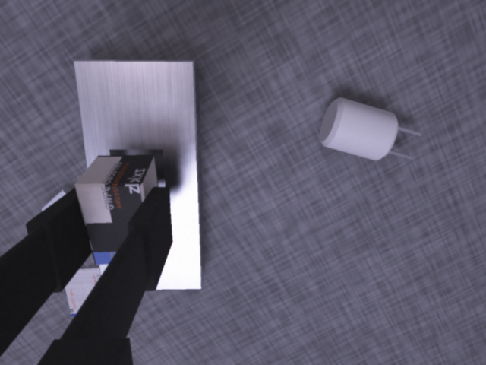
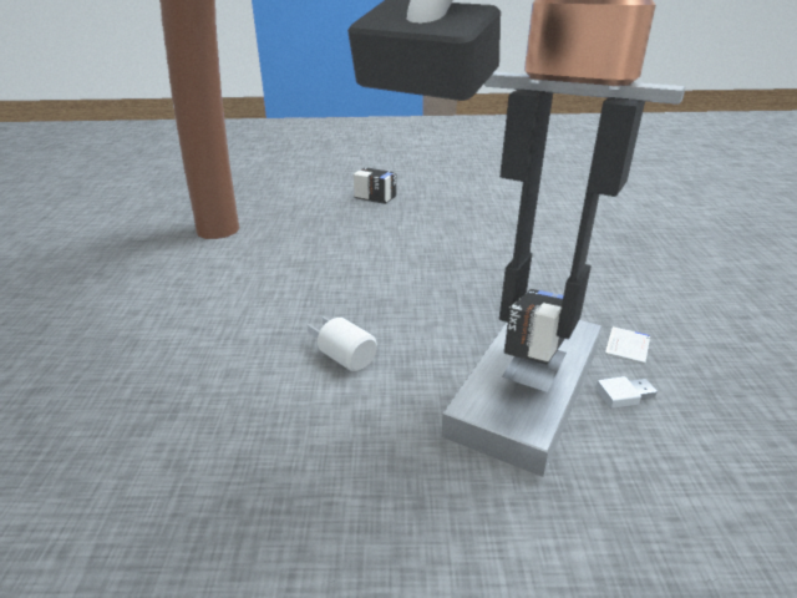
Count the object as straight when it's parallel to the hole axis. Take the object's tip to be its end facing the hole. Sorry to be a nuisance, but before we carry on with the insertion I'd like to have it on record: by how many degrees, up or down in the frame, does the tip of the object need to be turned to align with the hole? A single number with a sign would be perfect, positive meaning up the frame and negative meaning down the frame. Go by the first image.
-12°

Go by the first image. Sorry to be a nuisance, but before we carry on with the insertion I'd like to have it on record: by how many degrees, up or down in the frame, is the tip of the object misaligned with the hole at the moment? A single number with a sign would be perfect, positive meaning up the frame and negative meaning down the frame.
+12°

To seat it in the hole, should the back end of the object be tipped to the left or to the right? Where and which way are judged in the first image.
left

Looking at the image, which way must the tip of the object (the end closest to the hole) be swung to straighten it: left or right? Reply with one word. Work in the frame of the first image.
right

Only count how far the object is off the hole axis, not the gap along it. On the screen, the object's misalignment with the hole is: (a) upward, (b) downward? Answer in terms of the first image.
(a) upward

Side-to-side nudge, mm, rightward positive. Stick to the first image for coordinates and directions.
-1.1 mm
